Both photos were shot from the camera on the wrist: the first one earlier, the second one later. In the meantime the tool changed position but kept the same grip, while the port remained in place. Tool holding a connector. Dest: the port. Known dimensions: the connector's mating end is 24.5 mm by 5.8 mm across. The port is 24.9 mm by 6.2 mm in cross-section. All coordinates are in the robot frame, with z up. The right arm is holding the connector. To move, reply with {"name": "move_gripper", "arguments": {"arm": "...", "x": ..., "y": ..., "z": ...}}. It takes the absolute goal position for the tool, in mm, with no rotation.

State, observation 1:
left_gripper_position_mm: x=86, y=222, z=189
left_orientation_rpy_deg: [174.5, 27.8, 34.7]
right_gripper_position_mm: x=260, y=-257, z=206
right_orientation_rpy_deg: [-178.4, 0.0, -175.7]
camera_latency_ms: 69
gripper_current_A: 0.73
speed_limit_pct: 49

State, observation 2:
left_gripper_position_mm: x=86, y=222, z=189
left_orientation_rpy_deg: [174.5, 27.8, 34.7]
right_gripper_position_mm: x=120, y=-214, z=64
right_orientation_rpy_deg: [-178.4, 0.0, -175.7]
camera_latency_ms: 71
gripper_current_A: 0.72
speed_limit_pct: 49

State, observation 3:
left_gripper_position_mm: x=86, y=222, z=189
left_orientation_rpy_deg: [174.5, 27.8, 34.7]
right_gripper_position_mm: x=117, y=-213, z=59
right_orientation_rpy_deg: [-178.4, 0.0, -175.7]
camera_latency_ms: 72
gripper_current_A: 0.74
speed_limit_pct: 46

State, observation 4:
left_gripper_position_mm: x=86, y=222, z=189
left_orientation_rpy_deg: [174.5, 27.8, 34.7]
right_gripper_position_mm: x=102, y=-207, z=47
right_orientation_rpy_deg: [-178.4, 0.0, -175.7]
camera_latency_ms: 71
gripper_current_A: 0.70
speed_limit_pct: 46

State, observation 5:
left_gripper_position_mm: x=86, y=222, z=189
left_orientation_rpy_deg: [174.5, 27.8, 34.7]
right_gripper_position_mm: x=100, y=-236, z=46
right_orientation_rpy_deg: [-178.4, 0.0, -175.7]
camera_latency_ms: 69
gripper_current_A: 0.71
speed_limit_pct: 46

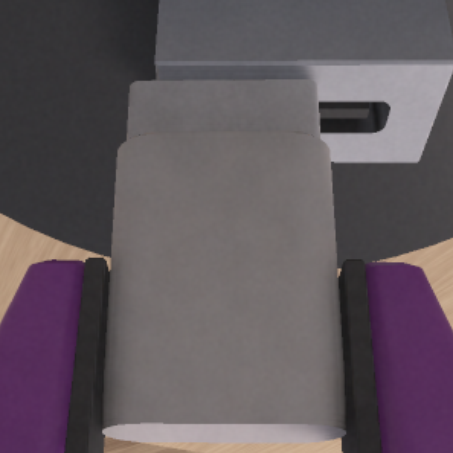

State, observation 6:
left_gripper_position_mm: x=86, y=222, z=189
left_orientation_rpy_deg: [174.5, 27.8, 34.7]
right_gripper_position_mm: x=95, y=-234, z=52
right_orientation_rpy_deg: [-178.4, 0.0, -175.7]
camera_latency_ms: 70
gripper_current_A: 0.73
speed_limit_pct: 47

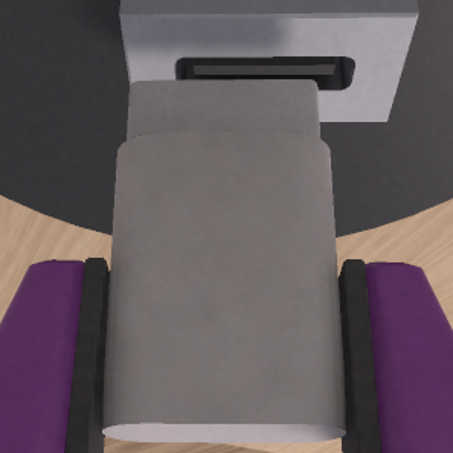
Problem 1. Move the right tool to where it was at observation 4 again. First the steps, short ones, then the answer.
Now at x=95, y=-234, z=52
Move by x=7, y=27, z=-5
x: 95 + 7 = 102
y: -234 + 27 = -207
z: 52 - 5 = 47
Final answer: {"name": "move_gripper", "arguments": {"arm": "right", "x": 102, "y": -207, "z": 47}}
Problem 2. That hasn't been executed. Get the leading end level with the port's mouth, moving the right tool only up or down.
{"name": "move_gripper", "arguments": {"arm": "right", "x": 95, "y": -234, "z": 46}}
